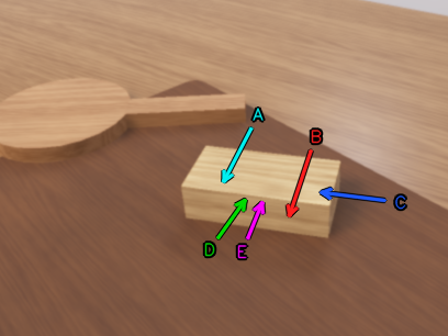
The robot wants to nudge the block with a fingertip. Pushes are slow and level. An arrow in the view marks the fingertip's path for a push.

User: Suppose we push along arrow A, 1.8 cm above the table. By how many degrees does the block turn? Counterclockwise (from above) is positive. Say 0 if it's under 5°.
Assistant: 31
